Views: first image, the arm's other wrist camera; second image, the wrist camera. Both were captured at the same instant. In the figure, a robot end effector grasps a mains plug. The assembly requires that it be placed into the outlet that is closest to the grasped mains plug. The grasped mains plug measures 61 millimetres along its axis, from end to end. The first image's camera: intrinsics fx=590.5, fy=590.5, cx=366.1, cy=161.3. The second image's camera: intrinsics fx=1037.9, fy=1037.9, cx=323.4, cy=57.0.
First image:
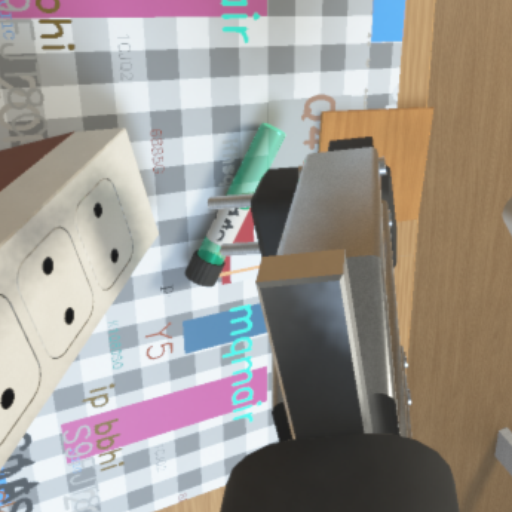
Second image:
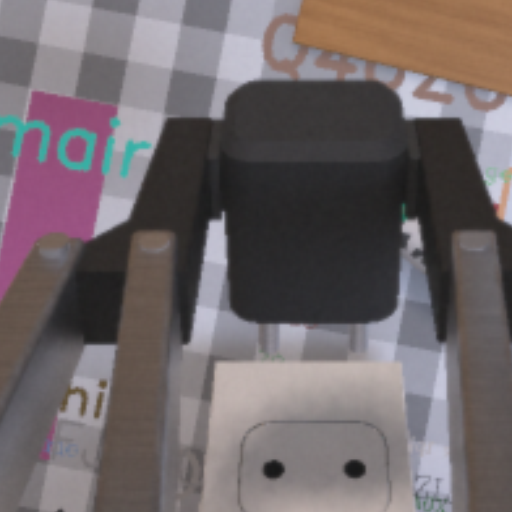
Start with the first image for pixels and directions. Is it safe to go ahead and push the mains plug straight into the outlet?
Yes. It's lined up and straight, so guide it straight in.

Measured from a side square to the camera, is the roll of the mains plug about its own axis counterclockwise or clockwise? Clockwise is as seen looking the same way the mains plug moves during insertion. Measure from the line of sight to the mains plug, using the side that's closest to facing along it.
counterclockwise
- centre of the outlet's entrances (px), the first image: [106, 233]
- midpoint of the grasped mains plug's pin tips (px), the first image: [215, 227]
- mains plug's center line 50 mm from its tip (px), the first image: [360, 218]
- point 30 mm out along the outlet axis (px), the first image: [188, 228]
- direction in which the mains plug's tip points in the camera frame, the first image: [-0.99, 0.07, 0.11]
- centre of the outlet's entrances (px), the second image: [314, 469]
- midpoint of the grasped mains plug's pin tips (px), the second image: [313, 347]
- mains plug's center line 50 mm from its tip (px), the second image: [313, 157]
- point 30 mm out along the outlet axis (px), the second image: [314, 378]
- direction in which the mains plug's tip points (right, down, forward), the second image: [0.00, 0.86, 0.50]
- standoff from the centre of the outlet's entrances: 39.7 mm
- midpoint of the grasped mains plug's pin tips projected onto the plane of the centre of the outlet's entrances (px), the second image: [314, 470]
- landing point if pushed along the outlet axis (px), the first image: [105, 234]

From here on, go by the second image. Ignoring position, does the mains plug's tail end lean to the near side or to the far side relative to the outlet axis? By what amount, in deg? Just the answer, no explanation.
0 deg

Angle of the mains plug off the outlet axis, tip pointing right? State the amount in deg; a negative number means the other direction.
0
